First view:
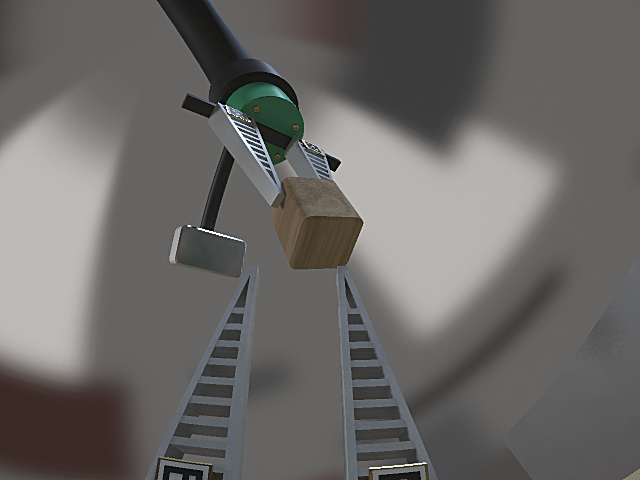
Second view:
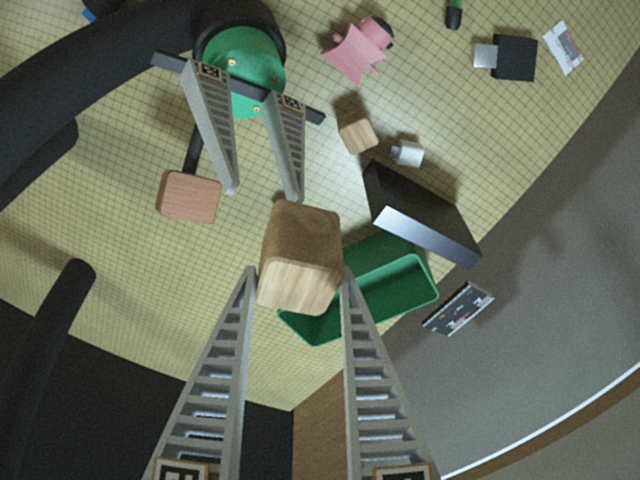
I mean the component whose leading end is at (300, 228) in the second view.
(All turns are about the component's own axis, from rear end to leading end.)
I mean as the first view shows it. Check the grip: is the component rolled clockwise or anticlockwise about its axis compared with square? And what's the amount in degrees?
18° anticlockwise
